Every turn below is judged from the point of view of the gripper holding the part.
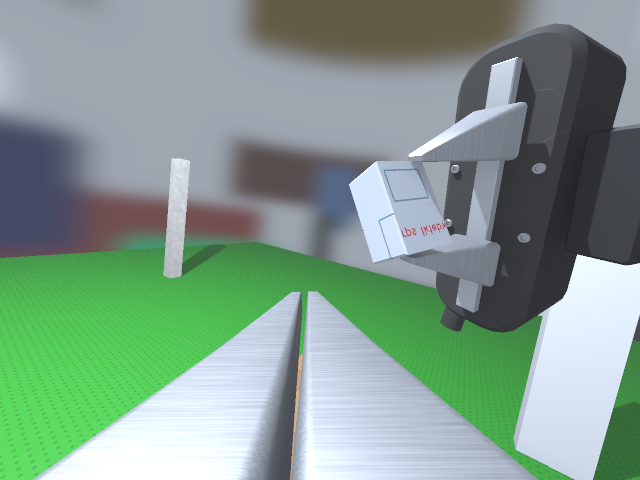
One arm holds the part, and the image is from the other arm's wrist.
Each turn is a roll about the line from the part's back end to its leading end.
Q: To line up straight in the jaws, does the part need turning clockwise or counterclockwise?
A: counterclockwise
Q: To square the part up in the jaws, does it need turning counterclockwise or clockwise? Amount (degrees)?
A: counterclockwise, 29°
